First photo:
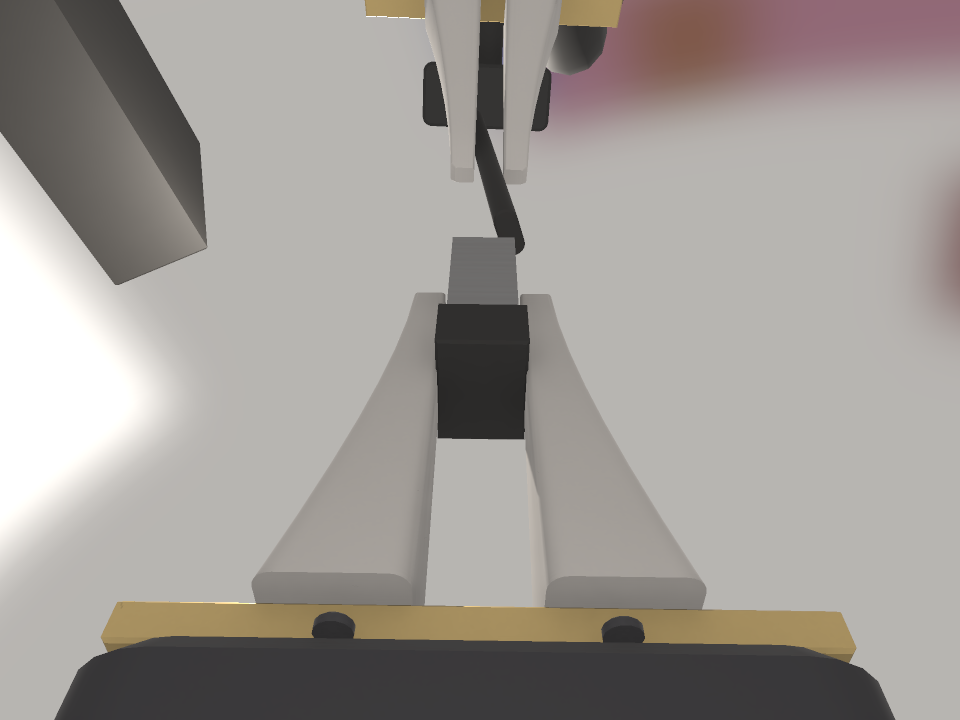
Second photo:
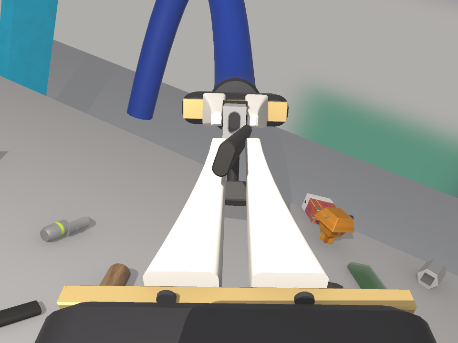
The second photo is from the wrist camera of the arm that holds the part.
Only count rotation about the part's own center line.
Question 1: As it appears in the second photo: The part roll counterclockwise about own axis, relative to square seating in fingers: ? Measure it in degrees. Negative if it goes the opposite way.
-20
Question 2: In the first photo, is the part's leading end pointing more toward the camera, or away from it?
toward
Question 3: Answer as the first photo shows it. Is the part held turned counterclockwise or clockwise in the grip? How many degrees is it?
counterclockwise, 20°
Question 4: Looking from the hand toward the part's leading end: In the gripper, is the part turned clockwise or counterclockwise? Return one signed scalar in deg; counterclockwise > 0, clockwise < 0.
-20
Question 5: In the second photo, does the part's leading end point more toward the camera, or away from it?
away
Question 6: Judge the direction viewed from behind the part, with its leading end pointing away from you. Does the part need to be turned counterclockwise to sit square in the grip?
yes
